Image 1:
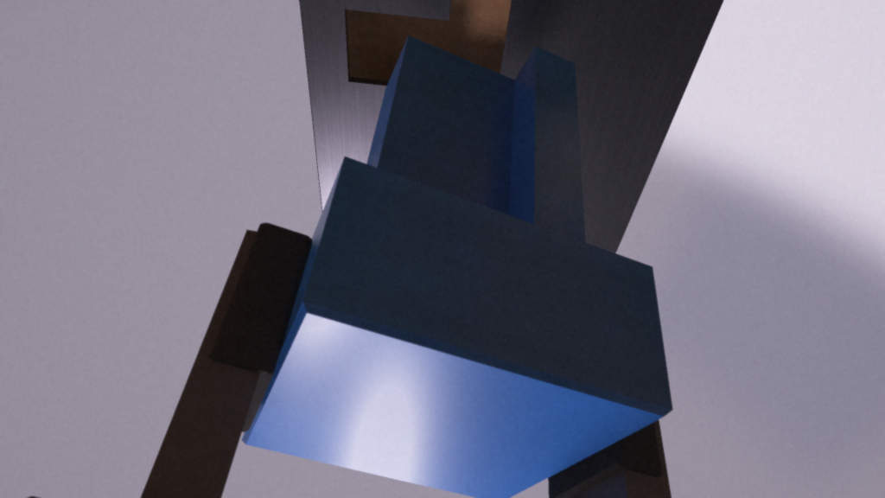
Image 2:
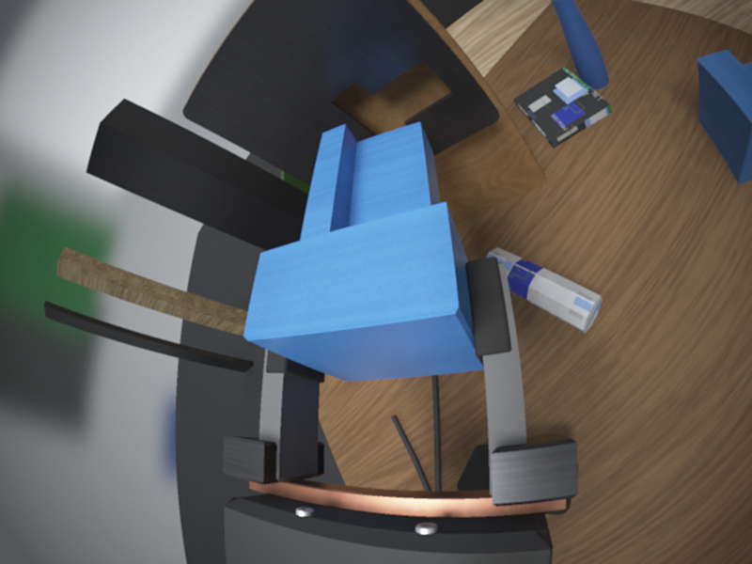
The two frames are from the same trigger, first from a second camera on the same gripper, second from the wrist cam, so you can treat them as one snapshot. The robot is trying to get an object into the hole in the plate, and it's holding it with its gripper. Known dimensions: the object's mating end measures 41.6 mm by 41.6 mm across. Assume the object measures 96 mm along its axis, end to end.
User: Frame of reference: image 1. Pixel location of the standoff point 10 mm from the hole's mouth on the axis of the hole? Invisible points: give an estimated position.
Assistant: [420, 74]
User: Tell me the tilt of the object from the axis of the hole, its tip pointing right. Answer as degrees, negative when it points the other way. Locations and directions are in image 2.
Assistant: 1
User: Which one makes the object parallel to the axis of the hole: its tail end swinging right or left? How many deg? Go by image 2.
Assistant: 1 deg right
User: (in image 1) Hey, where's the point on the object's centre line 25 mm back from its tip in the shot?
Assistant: [460, 155]
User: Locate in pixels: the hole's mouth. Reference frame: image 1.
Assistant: [424, 55]
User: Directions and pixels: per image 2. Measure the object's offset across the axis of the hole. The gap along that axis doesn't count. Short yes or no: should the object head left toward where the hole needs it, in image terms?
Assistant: No
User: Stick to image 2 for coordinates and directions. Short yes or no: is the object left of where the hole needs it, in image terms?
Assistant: Yes
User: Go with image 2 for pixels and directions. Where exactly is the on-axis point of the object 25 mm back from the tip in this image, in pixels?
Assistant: [383, 188]
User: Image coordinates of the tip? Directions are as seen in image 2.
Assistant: [384, 150]
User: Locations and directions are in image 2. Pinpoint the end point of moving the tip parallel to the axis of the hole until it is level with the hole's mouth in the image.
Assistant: [383, 122]
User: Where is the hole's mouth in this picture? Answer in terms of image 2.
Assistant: [399, 103]
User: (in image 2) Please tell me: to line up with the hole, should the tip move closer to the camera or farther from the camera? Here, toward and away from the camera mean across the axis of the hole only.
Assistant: Closer
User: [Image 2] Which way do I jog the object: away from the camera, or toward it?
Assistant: toward
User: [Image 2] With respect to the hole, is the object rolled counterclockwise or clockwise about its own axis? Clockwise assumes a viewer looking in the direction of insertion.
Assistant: Clockwise
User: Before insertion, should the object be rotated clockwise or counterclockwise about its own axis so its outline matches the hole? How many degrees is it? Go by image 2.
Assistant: 19 deg counterclockwise
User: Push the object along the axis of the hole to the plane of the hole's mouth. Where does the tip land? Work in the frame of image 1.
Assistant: [471, 49]
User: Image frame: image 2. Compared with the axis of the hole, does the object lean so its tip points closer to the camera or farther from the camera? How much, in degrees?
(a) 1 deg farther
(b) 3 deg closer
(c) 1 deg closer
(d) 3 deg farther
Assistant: d
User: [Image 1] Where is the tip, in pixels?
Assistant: [467, 92]
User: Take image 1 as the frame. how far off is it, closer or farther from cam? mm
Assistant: closer, 4.5 mm
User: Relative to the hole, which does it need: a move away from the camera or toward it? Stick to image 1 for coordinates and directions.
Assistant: away
